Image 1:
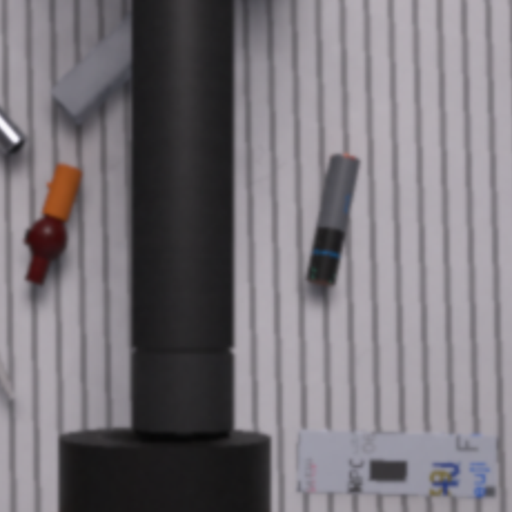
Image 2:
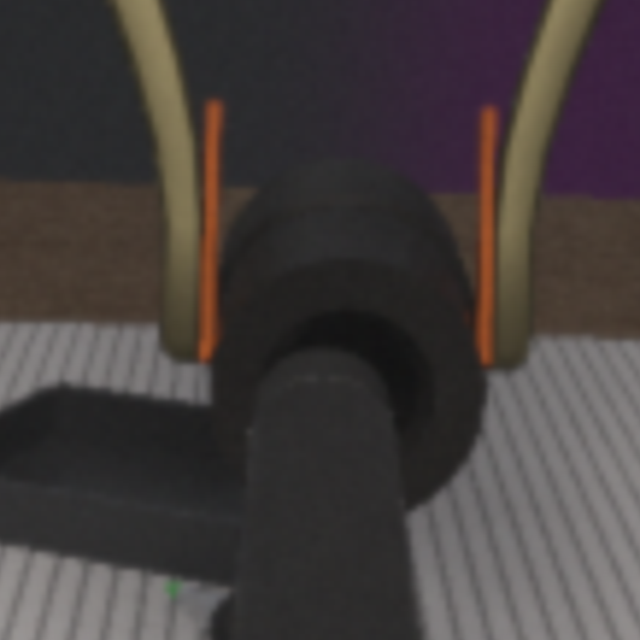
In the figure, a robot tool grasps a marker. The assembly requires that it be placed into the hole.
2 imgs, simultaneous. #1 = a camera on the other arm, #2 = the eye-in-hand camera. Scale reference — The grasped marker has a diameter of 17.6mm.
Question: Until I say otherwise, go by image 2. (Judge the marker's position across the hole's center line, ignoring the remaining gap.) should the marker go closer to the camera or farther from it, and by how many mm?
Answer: closer to the camera, 2.2 mm

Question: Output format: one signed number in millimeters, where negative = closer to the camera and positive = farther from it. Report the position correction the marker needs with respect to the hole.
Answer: -2.2

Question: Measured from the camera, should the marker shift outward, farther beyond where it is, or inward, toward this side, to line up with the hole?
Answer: Inward

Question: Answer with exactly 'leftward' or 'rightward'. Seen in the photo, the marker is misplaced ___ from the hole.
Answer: leftward

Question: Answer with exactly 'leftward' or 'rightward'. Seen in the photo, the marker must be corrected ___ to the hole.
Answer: rightward
